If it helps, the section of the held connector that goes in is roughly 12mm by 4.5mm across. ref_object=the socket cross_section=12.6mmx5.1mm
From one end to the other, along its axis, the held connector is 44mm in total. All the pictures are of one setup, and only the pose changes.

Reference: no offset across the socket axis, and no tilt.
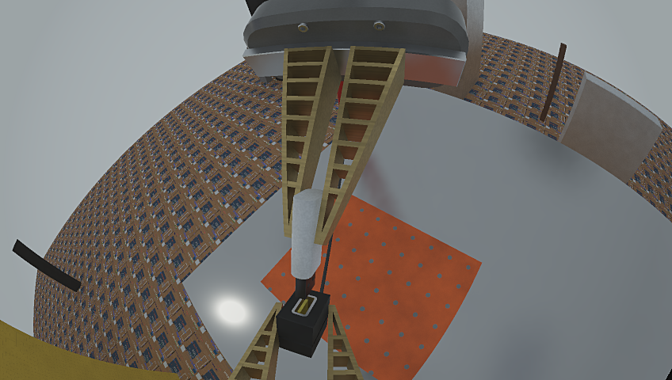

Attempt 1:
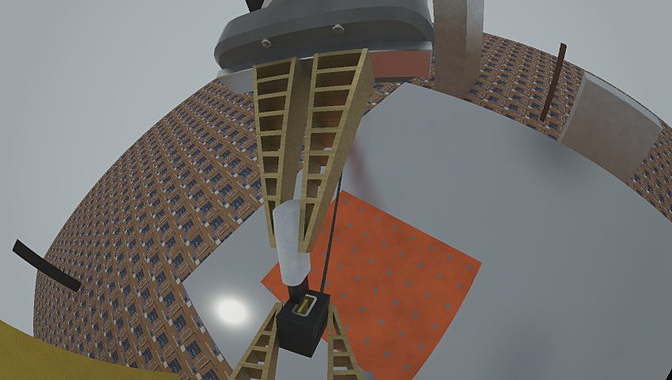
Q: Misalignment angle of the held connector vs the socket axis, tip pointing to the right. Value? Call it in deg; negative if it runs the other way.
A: 7
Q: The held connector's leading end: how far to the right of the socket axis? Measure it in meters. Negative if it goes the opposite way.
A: -0.002
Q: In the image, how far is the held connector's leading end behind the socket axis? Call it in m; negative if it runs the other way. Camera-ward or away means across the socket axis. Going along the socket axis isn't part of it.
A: 0.003
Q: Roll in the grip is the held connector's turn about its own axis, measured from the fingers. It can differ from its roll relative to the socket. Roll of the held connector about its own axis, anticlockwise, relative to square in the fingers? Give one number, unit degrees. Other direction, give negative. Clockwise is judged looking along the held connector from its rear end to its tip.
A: 0
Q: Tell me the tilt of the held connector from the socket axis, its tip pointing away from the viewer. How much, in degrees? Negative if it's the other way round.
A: 0
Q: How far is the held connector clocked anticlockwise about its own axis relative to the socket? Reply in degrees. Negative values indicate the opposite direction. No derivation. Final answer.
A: 0
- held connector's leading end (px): [300, 296]
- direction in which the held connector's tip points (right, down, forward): [0.04, 0.97, 0.24]
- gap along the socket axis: 0.003 m

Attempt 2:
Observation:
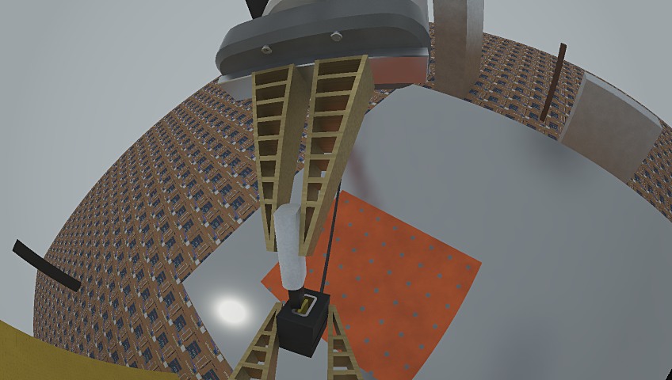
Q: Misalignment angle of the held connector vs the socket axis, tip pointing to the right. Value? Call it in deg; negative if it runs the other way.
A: 7
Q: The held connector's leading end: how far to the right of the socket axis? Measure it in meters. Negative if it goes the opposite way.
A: -0.003
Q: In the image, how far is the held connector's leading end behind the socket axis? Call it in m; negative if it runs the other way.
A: 0.001
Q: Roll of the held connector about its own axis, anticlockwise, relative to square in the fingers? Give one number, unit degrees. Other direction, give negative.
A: 14
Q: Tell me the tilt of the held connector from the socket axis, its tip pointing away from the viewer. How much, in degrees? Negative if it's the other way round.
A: -2
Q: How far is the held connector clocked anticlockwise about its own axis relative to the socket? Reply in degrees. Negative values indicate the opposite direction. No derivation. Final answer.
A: 14
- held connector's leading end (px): [298, 300]
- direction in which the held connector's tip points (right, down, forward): [0.04, 0.98, 0.20]
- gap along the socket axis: 0.001 m

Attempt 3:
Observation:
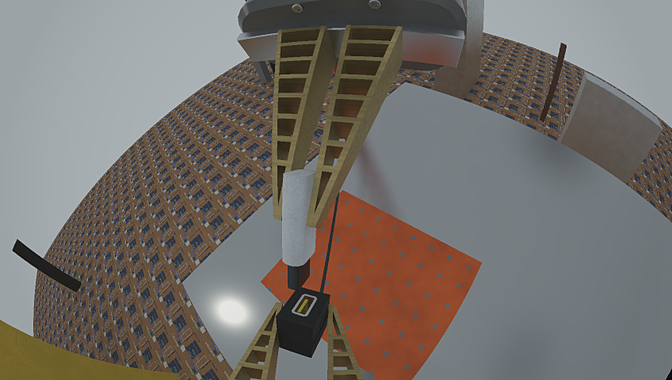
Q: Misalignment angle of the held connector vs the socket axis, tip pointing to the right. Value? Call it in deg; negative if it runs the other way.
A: 1
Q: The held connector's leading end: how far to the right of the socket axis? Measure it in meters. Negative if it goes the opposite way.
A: -0.003
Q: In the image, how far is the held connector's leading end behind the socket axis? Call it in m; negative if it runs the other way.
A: -0.005
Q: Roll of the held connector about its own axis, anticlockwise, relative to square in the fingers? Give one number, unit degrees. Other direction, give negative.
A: 0
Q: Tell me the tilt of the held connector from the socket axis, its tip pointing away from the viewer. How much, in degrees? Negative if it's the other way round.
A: -3
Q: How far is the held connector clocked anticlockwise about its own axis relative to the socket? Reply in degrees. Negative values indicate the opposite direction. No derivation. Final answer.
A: 0
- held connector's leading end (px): [299, 282]
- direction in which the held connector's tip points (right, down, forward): [-0.06, 0.98, 0.19]
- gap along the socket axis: 0.017 m

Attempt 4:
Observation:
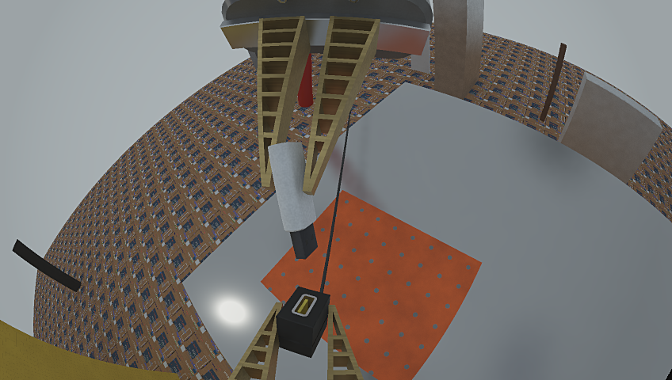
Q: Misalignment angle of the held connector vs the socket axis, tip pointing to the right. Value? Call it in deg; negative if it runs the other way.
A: 15
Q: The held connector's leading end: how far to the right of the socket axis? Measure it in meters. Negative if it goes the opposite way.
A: 0.000
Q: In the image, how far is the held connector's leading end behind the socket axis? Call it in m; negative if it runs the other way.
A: 0.002
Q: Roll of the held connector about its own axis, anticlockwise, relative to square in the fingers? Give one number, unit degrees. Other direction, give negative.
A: -14
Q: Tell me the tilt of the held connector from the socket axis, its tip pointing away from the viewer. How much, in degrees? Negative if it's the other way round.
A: -8
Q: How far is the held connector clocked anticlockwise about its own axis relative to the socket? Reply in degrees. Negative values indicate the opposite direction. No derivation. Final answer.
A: -3
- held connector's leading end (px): [307, 252]
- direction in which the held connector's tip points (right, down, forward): [0.18, 0.98, 0.11]
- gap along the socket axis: 0.027 m

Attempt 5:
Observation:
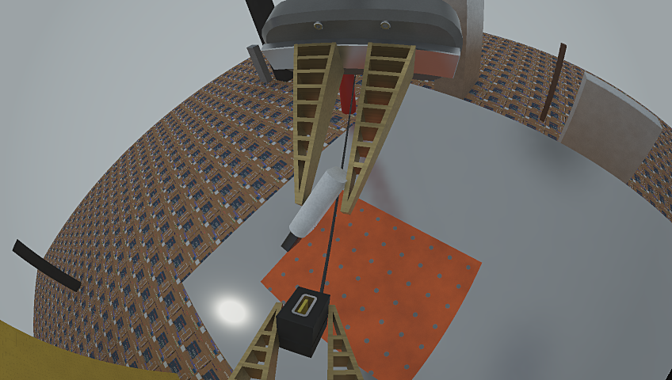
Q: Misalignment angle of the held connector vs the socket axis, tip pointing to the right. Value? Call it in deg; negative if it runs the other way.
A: -26
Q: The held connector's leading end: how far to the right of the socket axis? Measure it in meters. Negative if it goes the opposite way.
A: -0.008
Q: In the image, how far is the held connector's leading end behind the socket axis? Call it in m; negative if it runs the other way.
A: 0.021
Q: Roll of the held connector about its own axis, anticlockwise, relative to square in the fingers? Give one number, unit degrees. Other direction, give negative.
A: -4
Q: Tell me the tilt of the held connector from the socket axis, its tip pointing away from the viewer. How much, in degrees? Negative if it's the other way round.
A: 15
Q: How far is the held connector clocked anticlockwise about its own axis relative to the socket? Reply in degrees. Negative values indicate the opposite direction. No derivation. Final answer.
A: -3
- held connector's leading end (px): [290, 244]
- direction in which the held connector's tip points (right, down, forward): [-0.54, 0.76, 0.36]
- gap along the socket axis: 0.020 m

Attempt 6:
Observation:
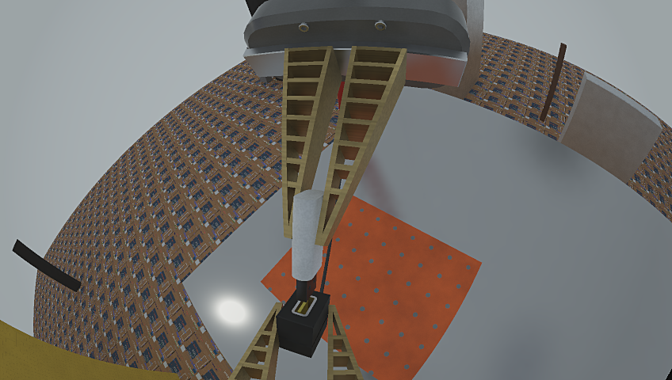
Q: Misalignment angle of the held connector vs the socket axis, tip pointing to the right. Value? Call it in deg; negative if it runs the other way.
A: 1
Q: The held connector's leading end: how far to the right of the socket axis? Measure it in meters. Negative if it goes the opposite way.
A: 0.001
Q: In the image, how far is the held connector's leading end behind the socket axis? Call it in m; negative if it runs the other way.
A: -0.002
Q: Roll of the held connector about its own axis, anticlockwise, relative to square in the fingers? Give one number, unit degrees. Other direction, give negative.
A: 0
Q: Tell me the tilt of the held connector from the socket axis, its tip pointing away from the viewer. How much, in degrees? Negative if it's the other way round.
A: -2
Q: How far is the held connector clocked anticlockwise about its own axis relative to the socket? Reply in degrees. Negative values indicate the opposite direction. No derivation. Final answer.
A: 0
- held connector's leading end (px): [306, 293]
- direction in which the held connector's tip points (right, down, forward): [-0.07, 0.98, 0.19]
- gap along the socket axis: 0.008 m
